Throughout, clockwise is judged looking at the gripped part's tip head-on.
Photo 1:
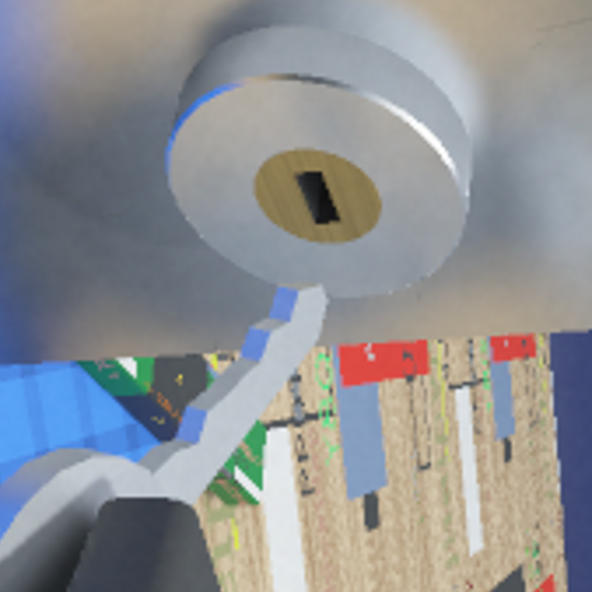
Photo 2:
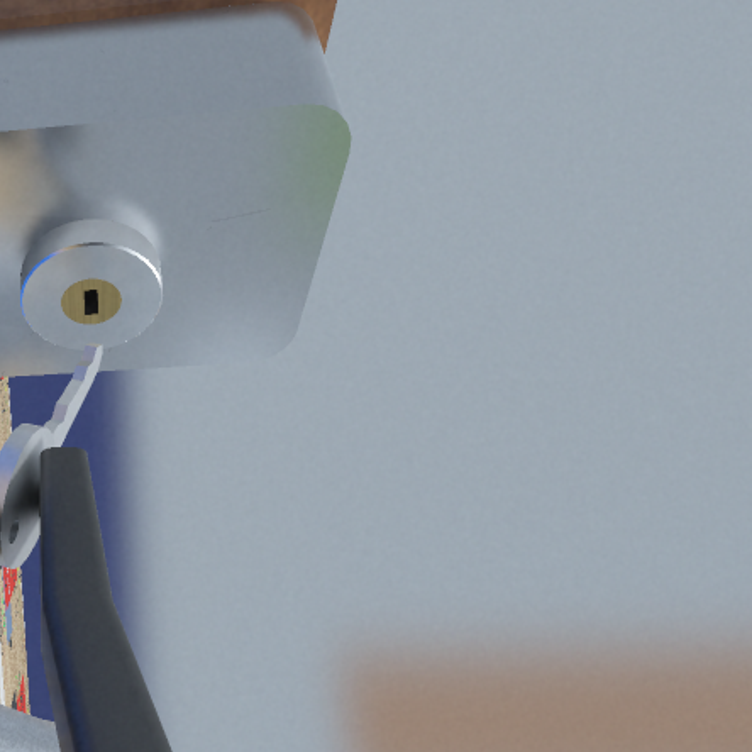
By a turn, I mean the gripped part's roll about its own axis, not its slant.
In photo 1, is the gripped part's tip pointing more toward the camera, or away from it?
away

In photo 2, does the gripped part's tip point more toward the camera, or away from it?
away
